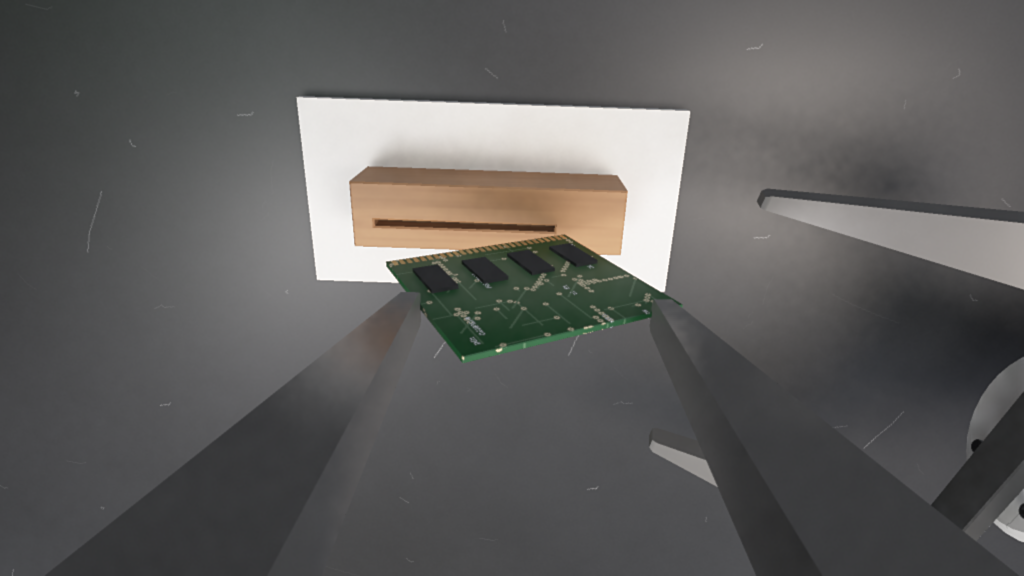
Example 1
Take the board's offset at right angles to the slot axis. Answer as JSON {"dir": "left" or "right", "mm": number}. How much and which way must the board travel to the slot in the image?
{"dir": "left", "mm": 6.8}

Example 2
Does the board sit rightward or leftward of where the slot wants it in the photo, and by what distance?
Rightward, 6.8 mm

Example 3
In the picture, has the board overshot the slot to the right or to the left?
It has overshot to the right.

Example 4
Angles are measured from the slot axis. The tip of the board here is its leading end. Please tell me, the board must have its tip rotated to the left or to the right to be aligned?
To the right.

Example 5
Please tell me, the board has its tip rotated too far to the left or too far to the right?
Too far to the left.

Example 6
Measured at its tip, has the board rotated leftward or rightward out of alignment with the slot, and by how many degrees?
Leftward, 28°
